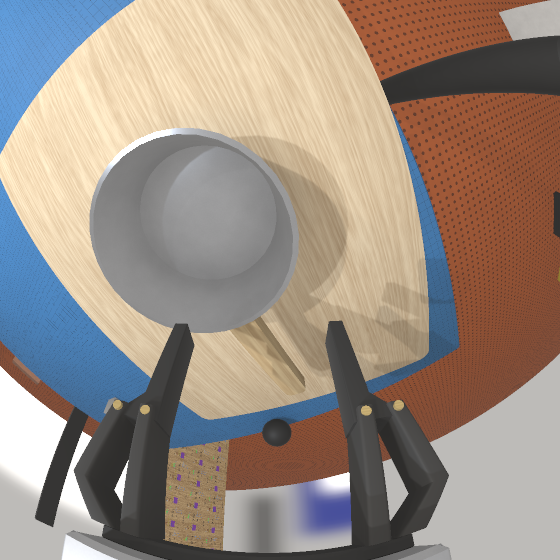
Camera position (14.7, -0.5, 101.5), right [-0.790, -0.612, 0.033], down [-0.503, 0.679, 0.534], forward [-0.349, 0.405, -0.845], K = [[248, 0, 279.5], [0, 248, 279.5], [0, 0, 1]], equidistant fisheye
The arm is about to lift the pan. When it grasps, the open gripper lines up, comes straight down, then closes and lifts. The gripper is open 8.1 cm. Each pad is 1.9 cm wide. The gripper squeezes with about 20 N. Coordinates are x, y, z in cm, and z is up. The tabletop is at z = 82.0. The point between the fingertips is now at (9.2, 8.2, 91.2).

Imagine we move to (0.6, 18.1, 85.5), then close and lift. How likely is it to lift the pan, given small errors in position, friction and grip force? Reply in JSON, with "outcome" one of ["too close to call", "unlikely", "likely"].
{"outcome": "unlikely"}

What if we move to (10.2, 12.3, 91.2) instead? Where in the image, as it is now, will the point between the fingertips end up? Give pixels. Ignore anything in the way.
(209, 362)

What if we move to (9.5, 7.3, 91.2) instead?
(261, 324)

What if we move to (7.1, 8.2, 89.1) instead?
(284, 326)

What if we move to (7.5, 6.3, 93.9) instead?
(306, 365)

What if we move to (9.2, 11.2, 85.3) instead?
(239, 306)

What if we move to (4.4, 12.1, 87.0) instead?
(279, 349)

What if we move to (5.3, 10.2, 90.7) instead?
(287, 368)

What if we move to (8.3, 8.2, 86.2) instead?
(269, 293)
